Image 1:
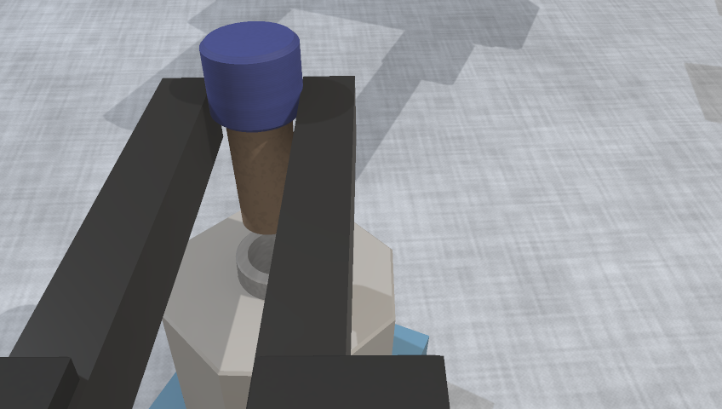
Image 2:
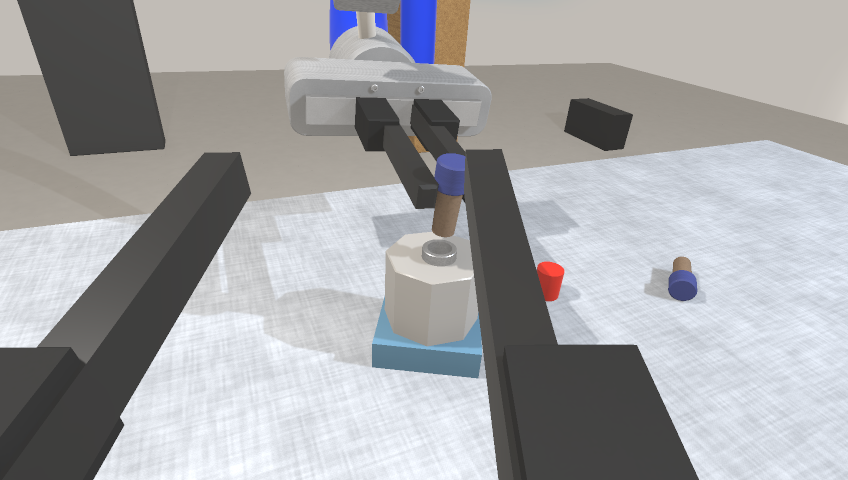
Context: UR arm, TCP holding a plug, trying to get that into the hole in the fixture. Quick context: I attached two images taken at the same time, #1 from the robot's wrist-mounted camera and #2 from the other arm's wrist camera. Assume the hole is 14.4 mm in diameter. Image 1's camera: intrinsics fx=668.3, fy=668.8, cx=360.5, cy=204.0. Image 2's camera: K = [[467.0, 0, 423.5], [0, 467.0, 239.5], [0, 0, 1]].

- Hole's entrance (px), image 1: [277, 252]
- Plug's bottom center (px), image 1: [270, 217]
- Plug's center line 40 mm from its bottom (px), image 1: [251, 54]
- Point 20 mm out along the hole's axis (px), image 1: [272, 189]
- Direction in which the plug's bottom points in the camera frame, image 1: [0.02, 0.80, 0.60]
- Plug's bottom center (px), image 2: [443, 230]
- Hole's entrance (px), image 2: [439, 247]
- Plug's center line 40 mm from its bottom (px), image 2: [454, 166]
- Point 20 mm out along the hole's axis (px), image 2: [442, 216]
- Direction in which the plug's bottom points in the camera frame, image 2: [-0.13, 0.81, 0.57]
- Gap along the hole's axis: 11.3 mm
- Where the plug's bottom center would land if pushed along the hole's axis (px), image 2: [441, 247]
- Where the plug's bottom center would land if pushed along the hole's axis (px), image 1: [273, 251]
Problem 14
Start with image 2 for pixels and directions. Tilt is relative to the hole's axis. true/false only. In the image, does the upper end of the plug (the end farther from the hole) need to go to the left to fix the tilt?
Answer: true
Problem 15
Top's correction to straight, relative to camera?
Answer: 4° away from the camera.
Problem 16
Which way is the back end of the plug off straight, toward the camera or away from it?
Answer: Toward the camera, by 4°.
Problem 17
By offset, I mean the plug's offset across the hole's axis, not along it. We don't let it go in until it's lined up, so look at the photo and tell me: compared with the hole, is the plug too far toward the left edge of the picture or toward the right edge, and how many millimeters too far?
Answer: Toward the right edge, 1.1 mm
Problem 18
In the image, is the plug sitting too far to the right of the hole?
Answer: Yes
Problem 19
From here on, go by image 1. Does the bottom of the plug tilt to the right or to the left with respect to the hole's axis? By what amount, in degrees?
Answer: Right, 2 deg
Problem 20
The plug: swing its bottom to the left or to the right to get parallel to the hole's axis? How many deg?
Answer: Left, 2 deg
